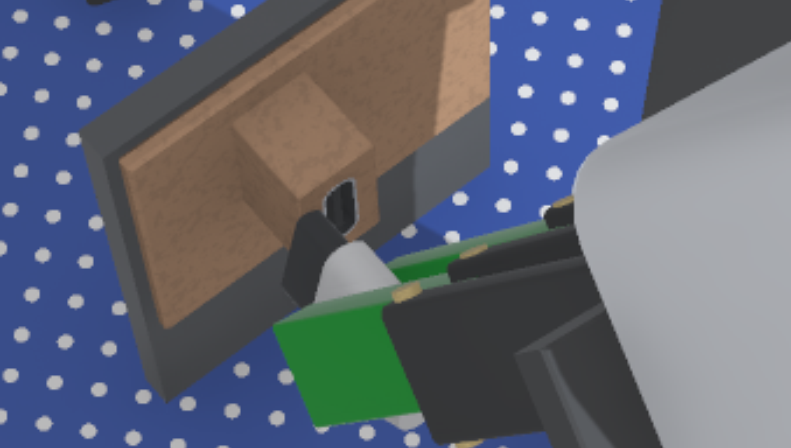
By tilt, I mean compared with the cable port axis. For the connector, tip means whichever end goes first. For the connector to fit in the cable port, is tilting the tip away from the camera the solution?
No
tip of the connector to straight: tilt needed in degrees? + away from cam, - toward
-10°
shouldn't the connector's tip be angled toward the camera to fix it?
yes
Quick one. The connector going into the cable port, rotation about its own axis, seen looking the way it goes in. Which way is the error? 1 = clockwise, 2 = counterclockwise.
1
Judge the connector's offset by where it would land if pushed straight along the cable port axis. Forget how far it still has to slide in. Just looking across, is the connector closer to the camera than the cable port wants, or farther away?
closer
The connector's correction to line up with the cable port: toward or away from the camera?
Away
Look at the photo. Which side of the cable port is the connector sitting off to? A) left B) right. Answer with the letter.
A
